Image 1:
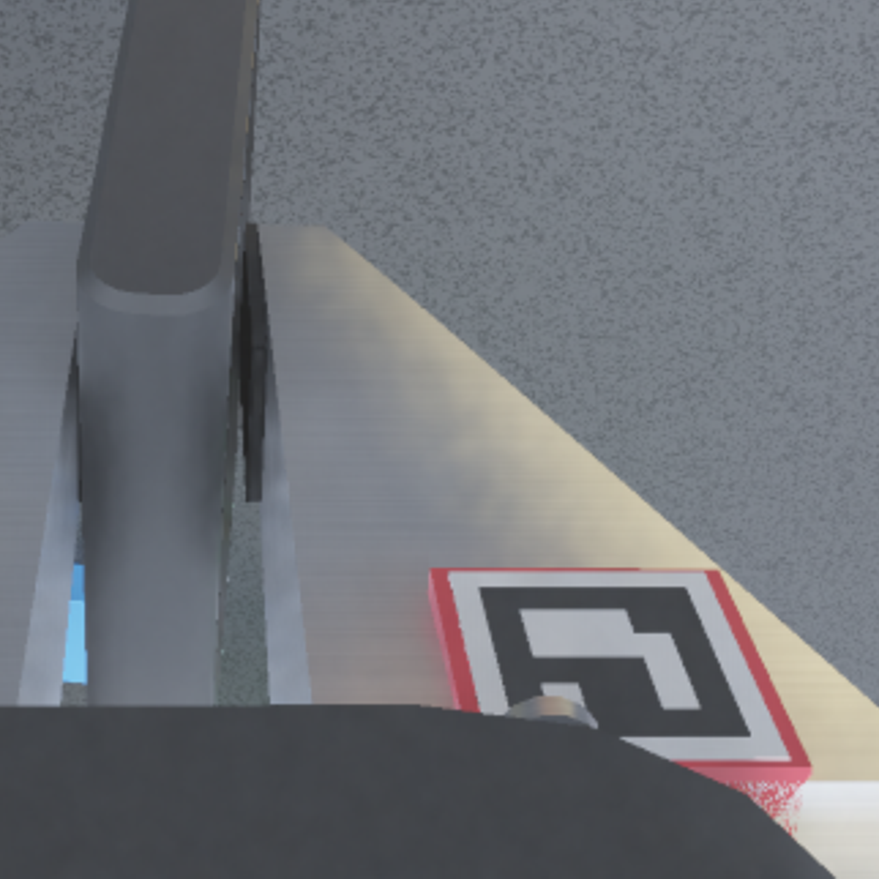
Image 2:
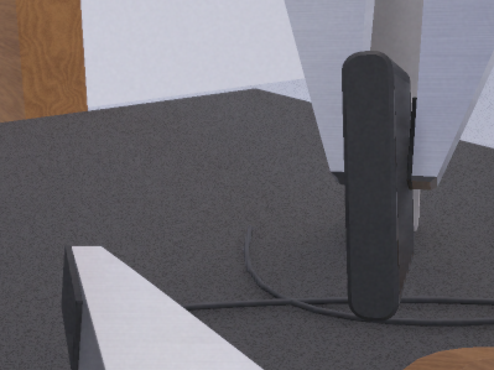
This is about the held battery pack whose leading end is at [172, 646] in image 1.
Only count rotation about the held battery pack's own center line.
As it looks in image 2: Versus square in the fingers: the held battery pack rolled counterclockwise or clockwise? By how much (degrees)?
4.2 deg counterclockwise
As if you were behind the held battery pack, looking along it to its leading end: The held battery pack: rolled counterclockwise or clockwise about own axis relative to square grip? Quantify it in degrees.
4.2 deg clockwise
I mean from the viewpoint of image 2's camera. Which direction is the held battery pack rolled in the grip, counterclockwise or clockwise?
counterclockwise
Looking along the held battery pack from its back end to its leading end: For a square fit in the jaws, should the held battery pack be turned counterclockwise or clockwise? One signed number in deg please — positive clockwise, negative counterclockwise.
-4.2
